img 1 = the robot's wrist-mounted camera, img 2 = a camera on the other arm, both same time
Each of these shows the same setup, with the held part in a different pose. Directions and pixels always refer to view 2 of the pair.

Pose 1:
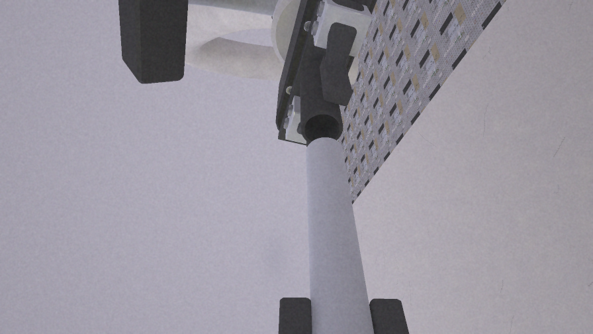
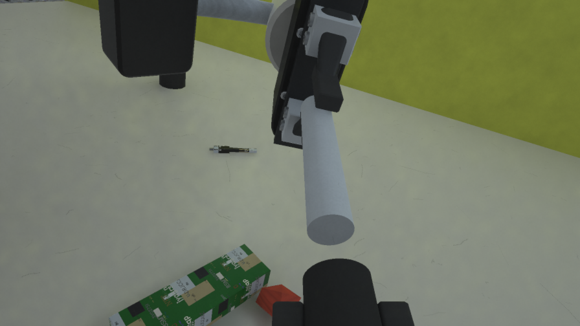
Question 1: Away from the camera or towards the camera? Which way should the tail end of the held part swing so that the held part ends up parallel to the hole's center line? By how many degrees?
0°

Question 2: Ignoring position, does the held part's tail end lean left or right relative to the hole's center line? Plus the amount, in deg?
0°

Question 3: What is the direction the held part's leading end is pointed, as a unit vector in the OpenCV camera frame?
[0.00, 0.62, -0.78]

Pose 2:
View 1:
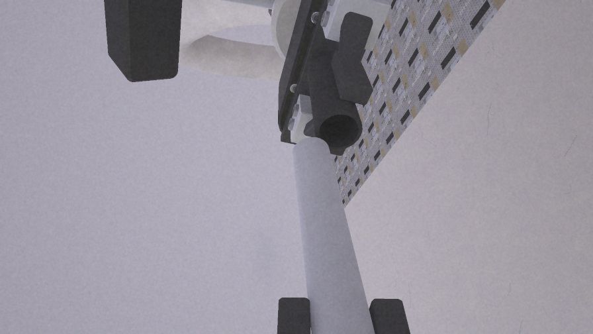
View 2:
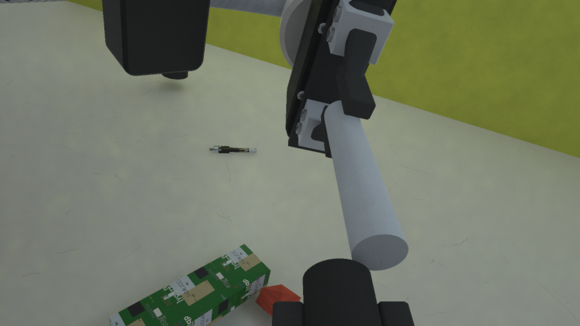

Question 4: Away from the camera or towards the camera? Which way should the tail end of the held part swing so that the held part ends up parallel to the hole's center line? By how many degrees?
towards, 2°

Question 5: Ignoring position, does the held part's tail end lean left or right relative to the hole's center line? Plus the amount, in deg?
left, 1°

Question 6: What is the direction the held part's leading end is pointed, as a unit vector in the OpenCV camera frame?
[0.01, 0.59, -0.81]

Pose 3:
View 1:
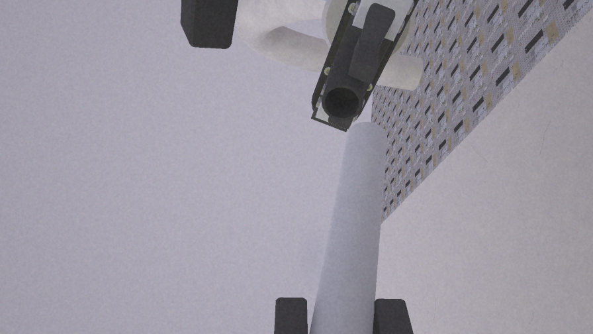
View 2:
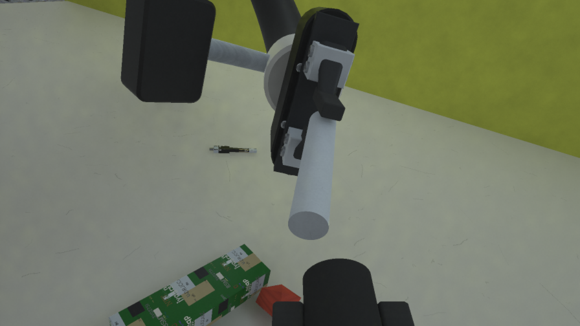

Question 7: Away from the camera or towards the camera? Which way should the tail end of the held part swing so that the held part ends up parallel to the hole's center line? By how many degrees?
towards, 3°

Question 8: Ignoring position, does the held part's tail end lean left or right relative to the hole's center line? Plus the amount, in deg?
right, 8°

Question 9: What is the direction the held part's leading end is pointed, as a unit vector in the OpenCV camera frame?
[-0.15, 0.58, -0.80]

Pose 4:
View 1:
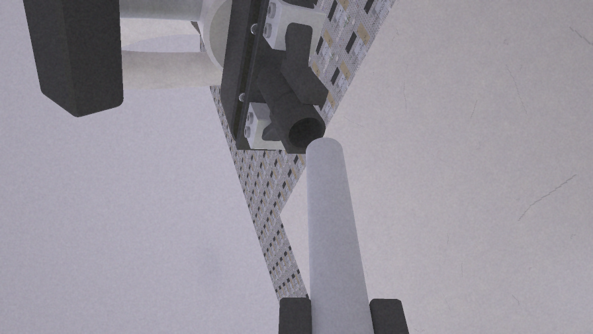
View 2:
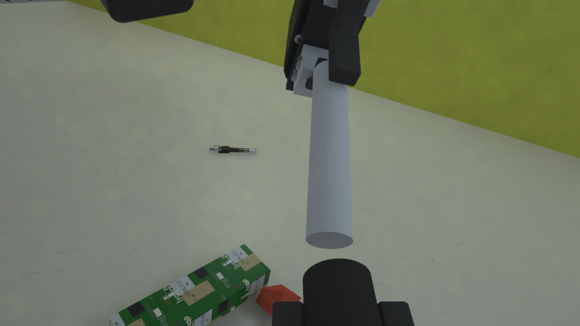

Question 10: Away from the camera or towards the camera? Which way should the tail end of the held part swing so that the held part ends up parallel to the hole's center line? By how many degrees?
away, 17°

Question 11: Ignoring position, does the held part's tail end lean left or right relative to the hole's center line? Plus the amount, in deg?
right, 7°

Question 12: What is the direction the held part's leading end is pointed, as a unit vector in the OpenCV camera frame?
[-0.07, 0.83, -0.55]

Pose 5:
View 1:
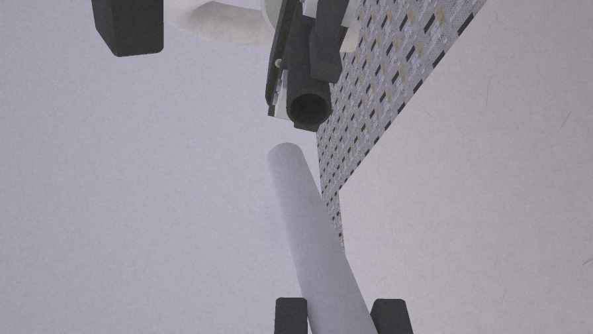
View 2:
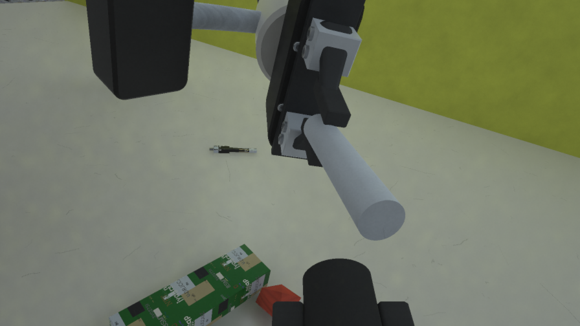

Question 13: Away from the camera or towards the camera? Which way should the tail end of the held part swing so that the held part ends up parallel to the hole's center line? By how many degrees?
towards, 8°

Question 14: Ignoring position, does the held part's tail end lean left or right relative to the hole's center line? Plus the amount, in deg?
left, 12°

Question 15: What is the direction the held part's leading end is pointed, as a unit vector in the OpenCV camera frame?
[0.17, 0.45, -0.87]

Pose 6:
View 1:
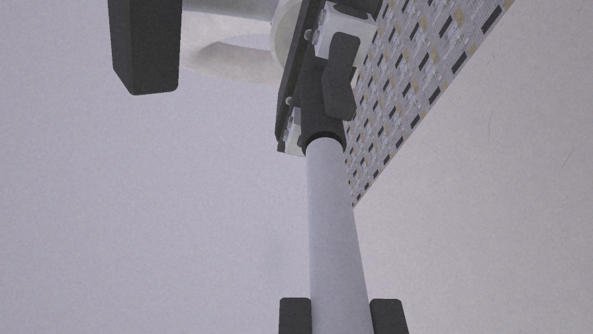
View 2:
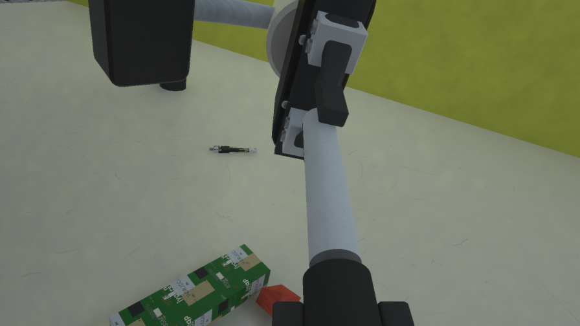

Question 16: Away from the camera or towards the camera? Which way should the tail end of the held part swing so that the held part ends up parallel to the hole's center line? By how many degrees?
0°

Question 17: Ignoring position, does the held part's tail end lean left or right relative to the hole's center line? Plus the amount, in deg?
0°

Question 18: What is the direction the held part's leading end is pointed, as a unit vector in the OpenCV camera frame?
[-0.01, 0.63, -0.78]
